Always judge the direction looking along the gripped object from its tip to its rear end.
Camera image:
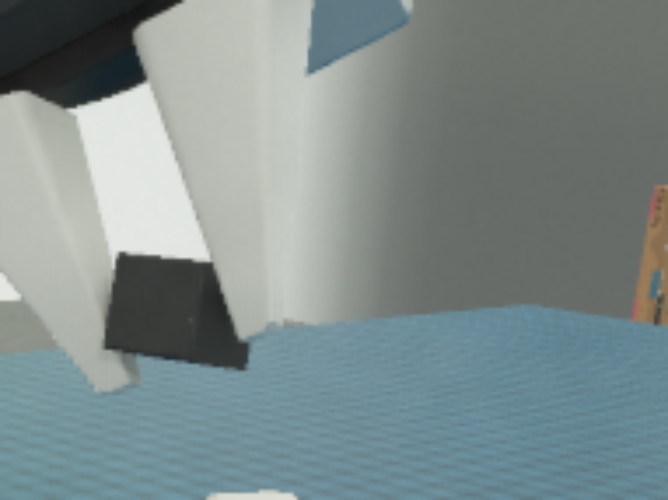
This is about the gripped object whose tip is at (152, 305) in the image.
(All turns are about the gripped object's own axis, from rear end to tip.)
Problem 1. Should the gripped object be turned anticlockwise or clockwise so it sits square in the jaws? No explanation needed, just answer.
anticlockwise
